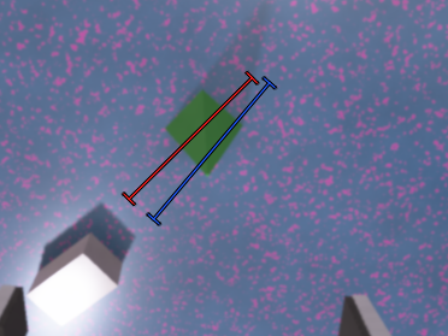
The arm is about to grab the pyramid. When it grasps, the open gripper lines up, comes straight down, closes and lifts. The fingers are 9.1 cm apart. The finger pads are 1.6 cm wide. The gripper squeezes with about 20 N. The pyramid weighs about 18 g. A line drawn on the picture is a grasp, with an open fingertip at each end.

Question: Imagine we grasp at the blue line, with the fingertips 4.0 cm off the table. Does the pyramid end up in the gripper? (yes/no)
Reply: yes
